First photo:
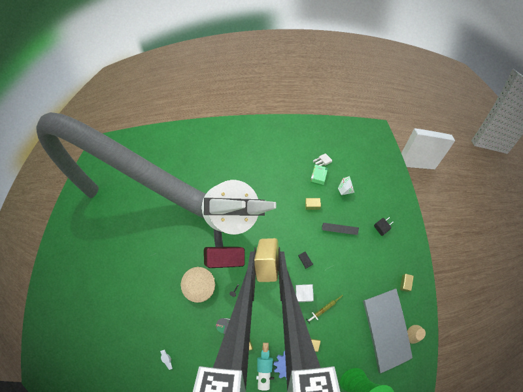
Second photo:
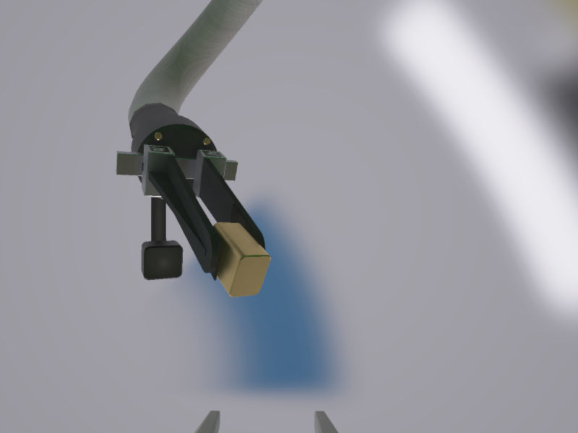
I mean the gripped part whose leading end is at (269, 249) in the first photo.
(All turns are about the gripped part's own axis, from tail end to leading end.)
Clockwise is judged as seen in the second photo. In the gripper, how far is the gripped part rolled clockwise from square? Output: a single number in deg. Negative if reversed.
6
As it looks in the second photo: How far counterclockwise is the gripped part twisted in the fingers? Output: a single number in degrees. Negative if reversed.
-6
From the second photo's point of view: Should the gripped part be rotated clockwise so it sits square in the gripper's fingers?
No
